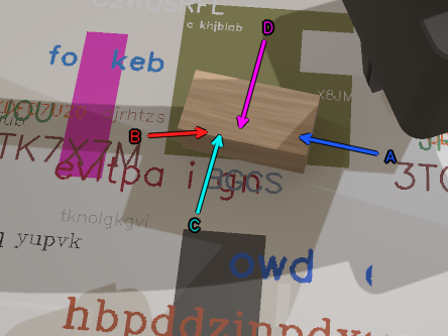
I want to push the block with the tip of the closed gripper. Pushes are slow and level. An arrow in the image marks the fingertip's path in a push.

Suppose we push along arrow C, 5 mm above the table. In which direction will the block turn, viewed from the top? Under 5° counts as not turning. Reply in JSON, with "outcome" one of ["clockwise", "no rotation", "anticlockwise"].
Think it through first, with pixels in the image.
The push goes from [197, 212] to [219, 136].
In the image, it goes mostly up.
The center of mass is at [249, 122]. Projected to the push's height, it's at [250, 128].
The push's line passes left of the center of mass.
Pushing up, left of the center of mass, turns it clockwise.
Answer: {"outcome": "clockwise"}
